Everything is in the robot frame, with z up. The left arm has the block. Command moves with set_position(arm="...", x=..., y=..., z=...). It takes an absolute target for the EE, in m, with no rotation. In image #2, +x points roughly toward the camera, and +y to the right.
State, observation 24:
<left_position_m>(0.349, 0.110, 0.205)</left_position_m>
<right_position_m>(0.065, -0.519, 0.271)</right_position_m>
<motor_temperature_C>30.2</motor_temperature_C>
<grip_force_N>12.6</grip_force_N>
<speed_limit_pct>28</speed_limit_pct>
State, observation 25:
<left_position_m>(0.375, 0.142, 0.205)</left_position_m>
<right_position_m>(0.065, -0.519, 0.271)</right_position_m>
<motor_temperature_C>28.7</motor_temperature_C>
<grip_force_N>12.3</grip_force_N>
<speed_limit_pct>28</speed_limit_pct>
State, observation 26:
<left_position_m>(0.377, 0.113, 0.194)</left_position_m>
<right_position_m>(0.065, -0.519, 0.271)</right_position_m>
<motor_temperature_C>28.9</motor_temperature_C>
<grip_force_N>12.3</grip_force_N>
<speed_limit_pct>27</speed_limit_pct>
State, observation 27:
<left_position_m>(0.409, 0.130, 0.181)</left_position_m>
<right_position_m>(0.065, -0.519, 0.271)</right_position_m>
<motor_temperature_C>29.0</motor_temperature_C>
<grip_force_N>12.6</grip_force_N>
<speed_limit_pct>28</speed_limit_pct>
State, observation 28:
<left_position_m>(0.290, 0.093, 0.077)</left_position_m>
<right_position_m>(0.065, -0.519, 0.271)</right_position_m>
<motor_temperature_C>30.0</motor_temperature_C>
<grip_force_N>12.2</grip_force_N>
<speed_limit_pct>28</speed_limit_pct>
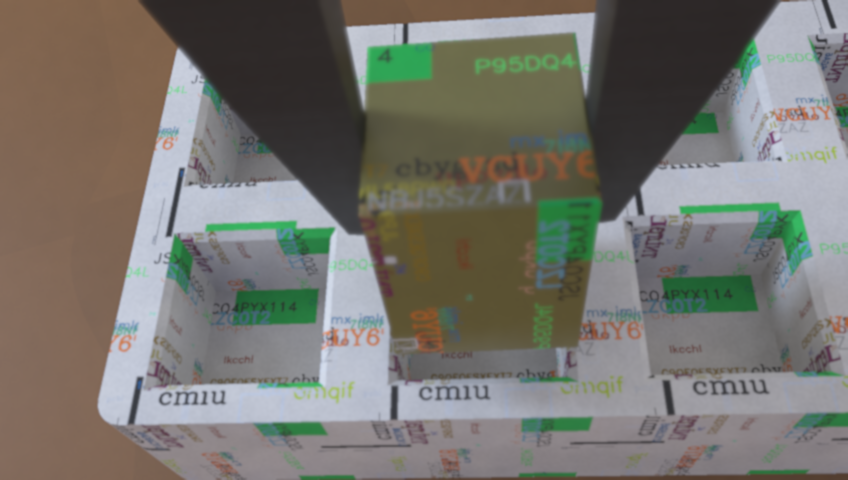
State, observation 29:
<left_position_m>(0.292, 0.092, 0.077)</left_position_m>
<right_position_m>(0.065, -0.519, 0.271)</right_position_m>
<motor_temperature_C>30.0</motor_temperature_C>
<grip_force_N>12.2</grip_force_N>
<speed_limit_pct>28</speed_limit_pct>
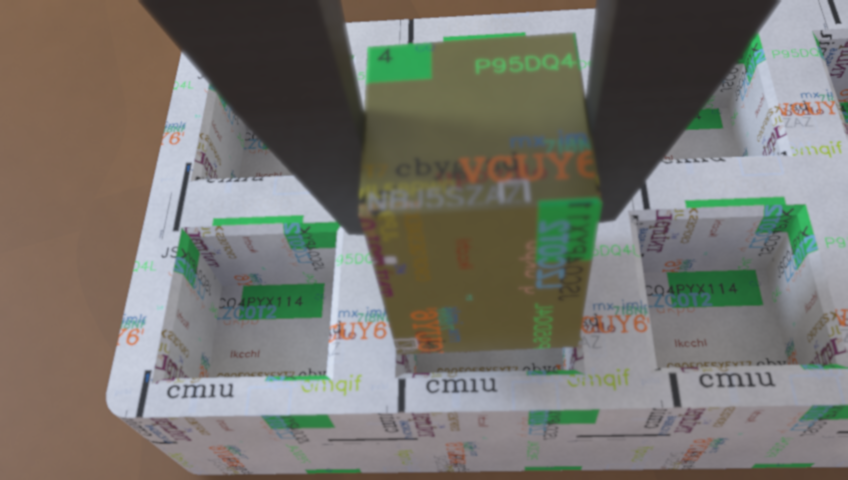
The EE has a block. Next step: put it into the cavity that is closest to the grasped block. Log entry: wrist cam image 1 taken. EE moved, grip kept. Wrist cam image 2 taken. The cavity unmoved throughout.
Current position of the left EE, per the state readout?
(0.292, 0.092, 0.077)

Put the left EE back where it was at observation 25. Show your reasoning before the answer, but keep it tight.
Now at (0.292, 0.092, 0.077)
Move by (0.083, 0.050, 0.128)
x: 0.292 + 0.083 = 0.375
y: 0.092 + 0.050 = 0.142
z: 0.077 + 0.128 = 0.205
Final answer: set_position(arm="left", x=0.375, y=0.142, z=0.205)

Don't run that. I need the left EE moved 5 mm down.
set_position(arm="left", x=0.292, y=0.092, z=0.072)
